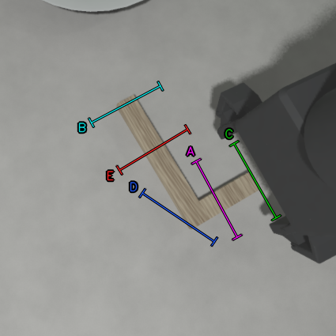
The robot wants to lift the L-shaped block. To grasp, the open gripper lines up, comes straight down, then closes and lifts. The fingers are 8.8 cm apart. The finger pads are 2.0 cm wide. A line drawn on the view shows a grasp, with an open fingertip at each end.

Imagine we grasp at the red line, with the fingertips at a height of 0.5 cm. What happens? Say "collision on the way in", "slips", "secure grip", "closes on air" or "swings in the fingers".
secure grip
